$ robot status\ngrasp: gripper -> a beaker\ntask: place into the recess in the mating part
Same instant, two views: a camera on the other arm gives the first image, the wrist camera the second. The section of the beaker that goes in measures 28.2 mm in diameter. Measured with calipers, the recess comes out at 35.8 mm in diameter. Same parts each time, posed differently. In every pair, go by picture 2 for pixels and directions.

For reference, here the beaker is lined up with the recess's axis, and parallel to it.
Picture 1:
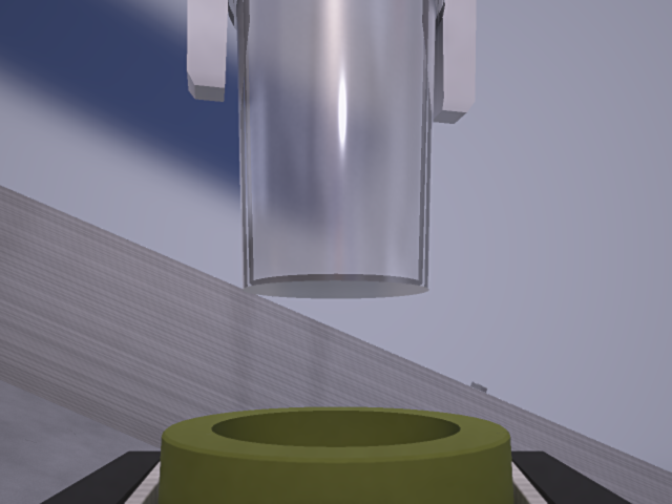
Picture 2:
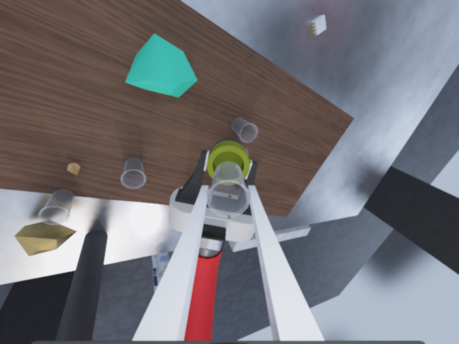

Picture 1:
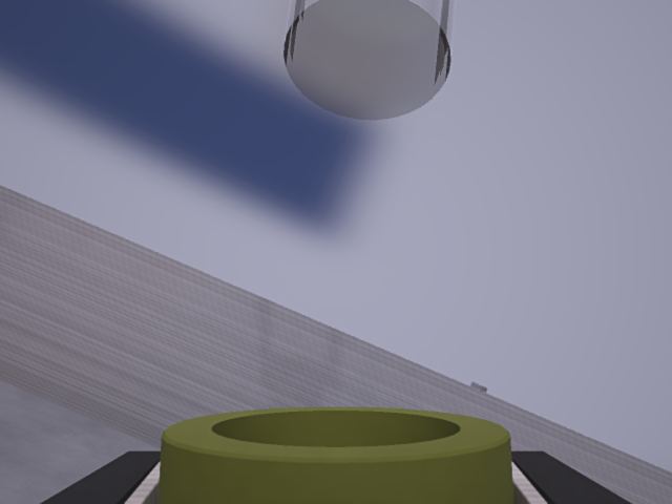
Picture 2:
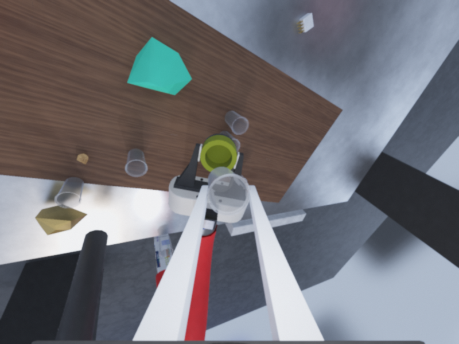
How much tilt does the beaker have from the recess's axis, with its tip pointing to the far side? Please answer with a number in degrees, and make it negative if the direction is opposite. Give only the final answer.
17
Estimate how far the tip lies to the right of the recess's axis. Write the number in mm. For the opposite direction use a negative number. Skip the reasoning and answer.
5.4
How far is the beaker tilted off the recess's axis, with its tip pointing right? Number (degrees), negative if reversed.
-8
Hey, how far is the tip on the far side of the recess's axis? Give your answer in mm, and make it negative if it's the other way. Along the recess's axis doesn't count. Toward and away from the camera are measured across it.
-2.0
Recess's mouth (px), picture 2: (218, 157)
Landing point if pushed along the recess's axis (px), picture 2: (222, 156)

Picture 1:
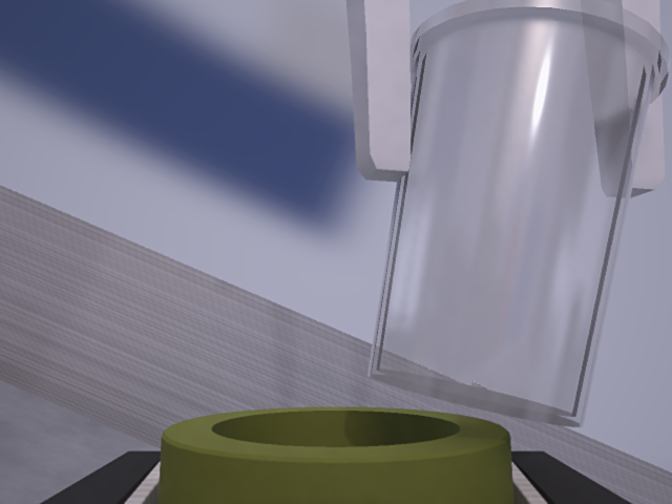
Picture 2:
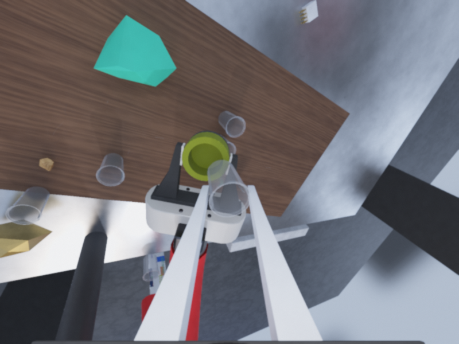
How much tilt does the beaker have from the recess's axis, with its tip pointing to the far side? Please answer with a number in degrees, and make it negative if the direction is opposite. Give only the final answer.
-2
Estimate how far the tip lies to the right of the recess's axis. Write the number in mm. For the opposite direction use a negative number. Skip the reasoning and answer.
17.8
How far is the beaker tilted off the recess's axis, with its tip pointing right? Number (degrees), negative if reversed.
-12
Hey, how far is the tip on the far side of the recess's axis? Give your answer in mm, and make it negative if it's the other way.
8.2
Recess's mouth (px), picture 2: (205, 160)
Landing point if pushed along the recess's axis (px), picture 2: (221, 170)

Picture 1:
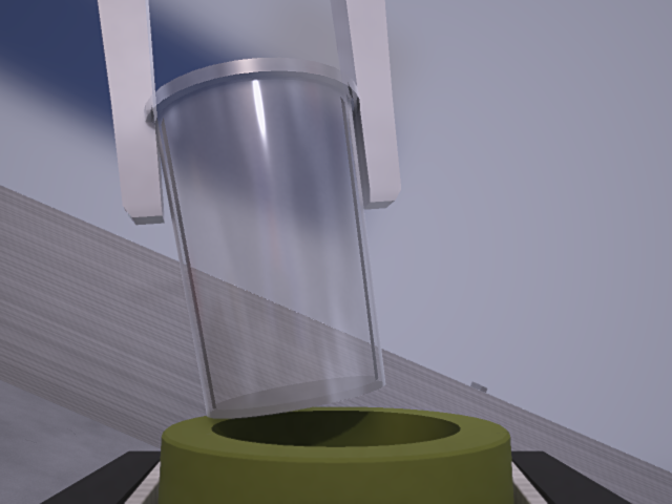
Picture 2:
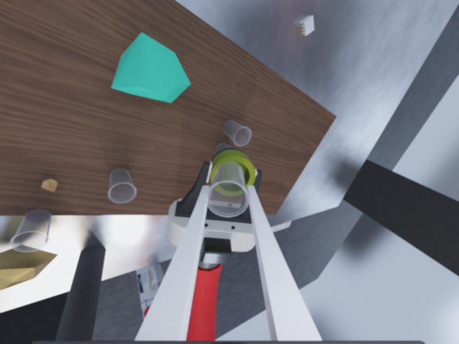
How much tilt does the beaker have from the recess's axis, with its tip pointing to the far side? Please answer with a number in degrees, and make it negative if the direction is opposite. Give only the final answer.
3
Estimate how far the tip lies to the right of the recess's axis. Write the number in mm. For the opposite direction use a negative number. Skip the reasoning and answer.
-2.7
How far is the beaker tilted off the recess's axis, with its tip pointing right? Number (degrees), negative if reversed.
9
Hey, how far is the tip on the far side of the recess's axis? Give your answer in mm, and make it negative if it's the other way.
-7.7
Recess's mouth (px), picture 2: (233, 177)
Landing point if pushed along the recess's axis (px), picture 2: (229, 172)
